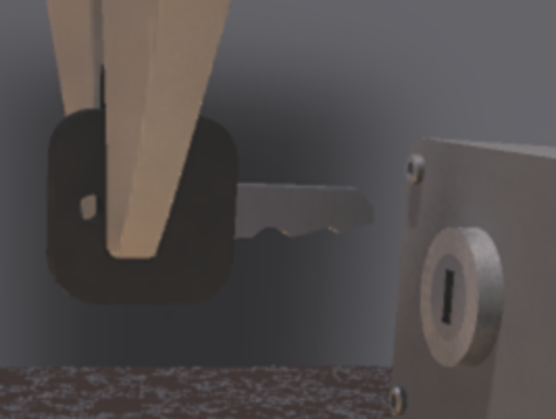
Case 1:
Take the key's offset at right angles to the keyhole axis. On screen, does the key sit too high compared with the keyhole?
Yes
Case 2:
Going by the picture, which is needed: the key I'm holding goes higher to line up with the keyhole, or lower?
lower
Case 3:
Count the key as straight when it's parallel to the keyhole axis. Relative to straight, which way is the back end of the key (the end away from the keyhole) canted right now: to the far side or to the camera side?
Camera side
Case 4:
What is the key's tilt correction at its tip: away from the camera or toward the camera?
The tip needs 5° toward the camera.
